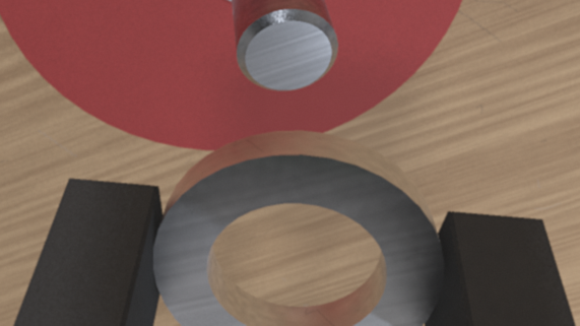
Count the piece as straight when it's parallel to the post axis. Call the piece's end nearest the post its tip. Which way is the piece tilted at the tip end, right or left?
Right
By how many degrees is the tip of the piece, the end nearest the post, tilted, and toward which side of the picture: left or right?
6.4° to the right
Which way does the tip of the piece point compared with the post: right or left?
Right
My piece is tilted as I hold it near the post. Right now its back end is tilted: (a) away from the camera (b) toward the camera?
b
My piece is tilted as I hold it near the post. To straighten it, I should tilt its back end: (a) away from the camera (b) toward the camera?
a
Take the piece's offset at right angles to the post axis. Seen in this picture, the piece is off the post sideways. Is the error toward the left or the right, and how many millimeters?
Toward the left, 4.5 mm
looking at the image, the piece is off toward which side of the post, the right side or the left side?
the left side
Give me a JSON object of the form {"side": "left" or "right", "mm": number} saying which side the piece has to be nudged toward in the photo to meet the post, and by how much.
{"side": "right", "mm": 4.5}
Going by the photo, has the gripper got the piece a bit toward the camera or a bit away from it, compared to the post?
A bit away from the camera, 0.8 mm.
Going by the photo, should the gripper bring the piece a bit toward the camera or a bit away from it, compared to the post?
A bit toward the camera, 0.8 mm.
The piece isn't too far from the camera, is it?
Yes, it is.
